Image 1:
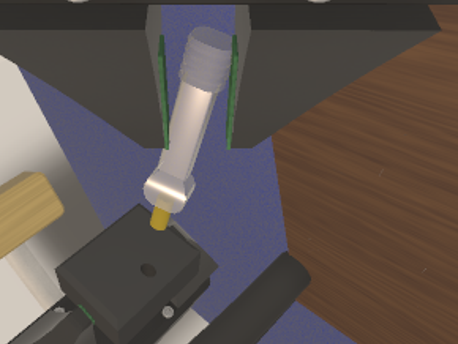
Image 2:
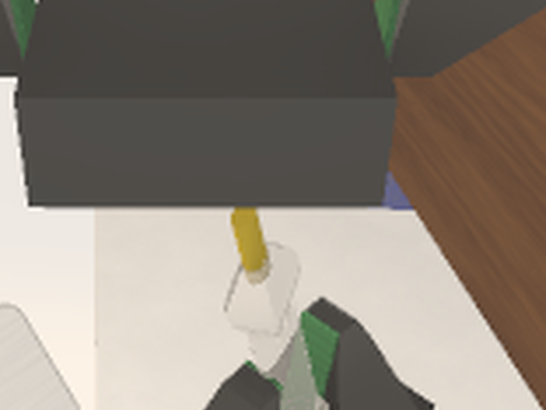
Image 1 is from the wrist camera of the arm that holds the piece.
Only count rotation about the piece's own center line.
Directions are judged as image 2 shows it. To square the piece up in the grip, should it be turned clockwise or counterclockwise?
clockwise
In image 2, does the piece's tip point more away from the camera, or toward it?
toward
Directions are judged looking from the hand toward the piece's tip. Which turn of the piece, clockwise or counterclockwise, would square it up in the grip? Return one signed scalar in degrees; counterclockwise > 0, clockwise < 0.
20
